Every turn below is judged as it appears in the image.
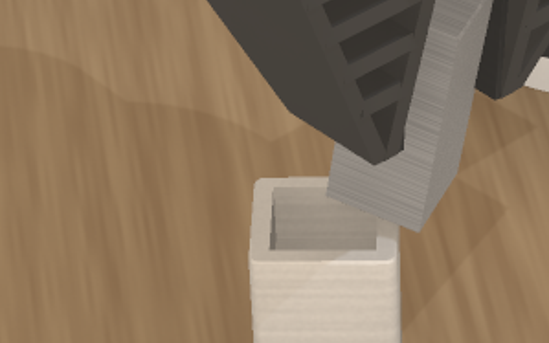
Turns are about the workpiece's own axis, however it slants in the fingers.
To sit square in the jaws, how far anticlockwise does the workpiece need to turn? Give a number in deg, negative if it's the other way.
-23.2
